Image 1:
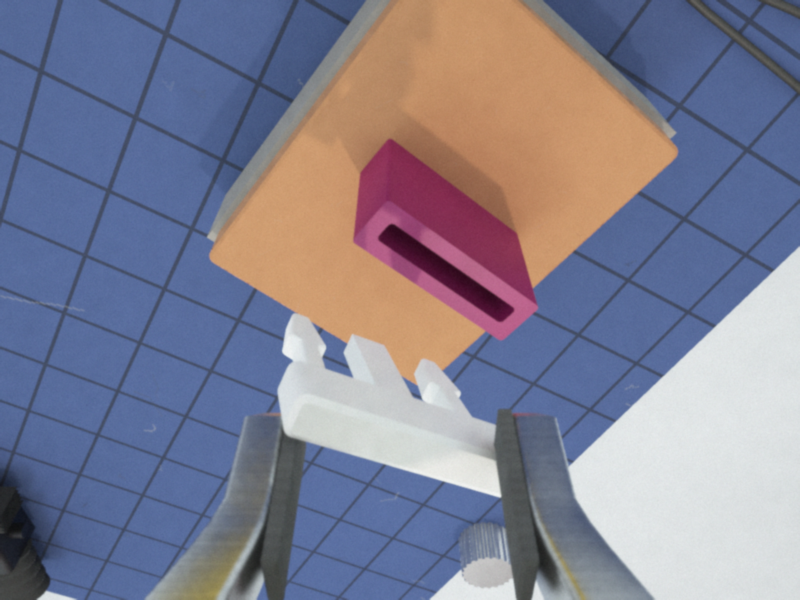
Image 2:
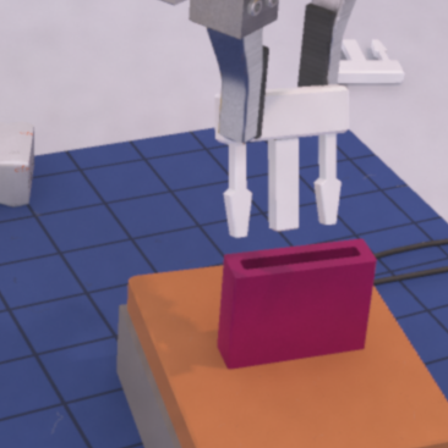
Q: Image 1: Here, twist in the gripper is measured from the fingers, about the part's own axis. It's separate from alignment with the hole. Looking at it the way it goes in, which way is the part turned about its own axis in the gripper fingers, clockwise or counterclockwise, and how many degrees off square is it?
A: 26° clockwise
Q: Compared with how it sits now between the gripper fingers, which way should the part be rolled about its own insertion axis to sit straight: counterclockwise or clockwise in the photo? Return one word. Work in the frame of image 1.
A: counterclockwise
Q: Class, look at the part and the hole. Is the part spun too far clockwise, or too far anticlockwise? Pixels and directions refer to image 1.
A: anticlockwise
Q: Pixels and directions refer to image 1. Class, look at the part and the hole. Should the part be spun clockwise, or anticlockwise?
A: clockwise
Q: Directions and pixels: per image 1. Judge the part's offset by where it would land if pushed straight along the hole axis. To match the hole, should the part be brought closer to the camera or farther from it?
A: Closer
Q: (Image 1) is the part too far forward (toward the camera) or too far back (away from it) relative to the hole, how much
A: too far back, 3.5 mm
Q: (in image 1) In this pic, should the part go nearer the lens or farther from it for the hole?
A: Nearer
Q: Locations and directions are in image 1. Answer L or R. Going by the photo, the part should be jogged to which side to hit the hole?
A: R
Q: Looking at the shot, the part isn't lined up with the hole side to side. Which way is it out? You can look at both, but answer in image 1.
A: Left
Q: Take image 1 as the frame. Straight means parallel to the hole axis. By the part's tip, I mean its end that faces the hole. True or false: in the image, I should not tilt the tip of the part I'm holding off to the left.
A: True
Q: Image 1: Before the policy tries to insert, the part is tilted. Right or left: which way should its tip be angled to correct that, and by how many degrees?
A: Right, 14 degrees
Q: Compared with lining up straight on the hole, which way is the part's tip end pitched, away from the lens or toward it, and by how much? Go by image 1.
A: Away from the lens, 15°
